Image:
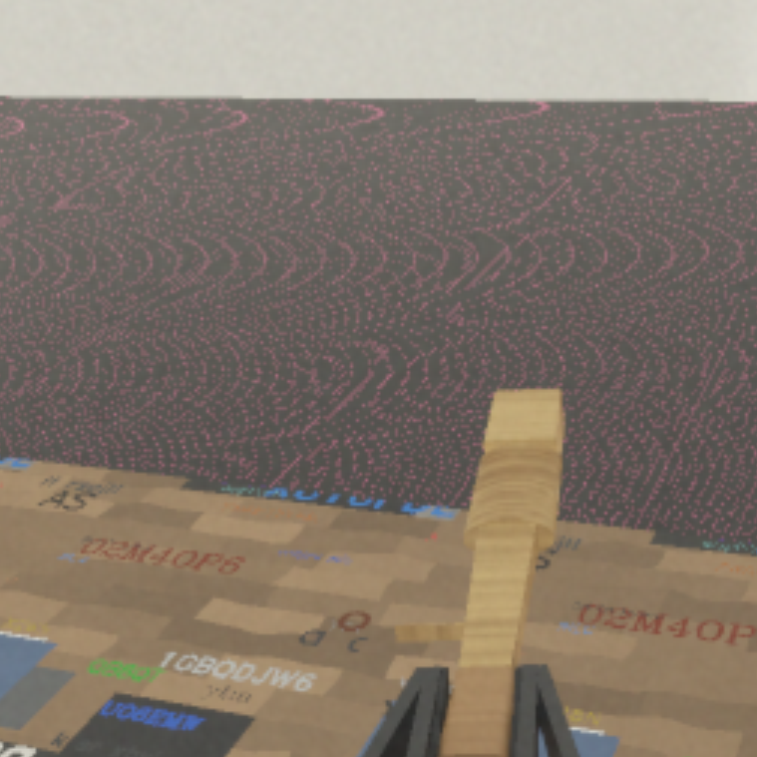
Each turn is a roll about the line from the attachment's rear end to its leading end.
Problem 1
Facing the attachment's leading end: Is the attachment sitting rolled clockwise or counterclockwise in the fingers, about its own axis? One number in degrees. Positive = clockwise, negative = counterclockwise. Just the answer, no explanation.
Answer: +2.6
